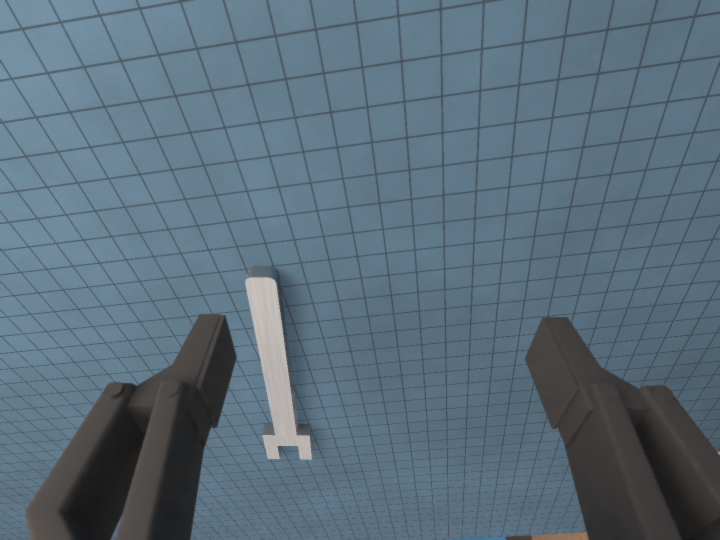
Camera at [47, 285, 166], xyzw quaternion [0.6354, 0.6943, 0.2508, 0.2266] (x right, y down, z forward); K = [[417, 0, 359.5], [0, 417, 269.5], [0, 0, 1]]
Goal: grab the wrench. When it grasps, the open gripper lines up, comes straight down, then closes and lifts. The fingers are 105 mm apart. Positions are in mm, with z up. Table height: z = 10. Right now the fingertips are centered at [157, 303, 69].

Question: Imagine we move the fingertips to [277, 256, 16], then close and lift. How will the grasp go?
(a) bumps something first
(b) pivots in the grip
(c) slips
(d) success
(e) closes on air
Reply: d

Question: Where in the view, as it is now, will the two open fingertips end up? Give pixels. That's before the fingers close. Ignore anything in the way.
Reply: [196, 396] and [365, 397]

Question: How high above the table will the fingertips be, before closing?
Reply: 6 mm
